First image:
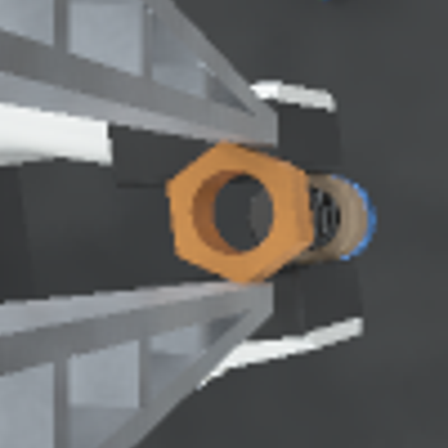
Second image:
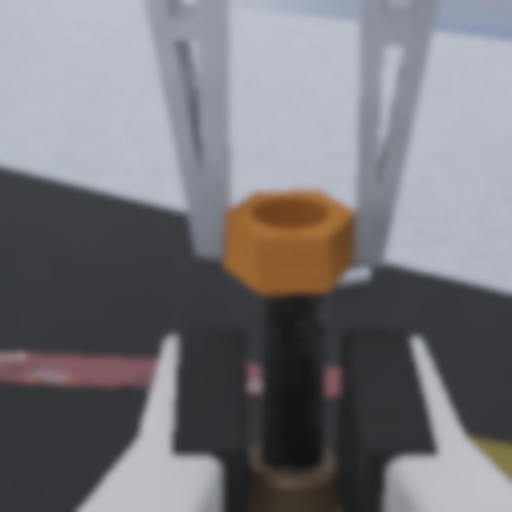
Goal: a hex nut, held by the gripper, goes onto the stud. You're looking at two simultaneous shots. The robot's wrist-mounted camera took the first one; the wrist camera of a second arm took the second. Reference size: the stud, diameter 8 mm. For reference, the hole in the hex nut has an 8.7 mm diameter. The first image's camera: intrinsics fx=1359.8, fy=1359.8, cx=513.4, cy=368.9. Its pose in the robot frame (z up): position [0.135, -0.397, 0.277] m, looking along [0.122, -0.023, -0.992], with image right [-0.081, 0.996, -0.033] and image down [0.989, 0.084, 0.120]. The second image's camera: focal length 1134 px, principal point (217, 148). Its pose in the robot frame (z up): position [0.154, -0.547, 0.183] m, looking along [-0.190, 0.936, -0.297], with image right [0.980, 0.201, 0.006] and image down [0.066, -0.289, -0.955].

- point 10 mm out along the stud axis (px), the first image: (268, 217)
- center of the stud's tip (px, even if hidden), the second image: (295, 277)
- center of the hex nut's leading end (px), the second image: (290, 267)
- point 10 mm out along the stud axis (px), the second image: (296, 194)
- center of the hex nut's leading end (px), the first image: (252, 213)
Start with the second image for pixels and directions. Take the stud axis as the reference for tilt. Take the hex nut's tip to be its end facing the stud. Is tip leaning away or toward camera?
away
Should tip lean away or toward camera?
toward
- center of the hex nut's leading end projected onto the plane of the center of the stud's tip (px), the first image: (255, 213)
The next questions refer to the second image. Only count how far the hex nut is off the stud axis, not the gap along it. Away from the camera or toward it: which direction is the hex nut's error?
Toward the camera.
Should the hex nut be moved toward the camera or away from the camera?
away from the camera
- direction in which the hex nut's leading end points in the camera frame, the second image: [0.02, 0.93, 0.36]
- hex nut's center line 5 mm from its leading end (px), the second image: (290, 227)
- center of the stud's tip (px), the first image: (283, 217)
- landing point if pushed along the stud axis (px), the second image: (289, 286)
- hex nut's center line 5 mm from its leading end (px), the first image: (238, 212)
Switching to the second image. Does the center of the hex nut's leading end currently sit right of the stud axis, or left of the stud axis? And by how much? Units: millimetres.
1 mm left
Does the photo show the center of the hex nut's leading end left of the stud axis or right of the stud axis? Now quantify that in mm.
1 mm left
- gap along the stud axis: 2 mm
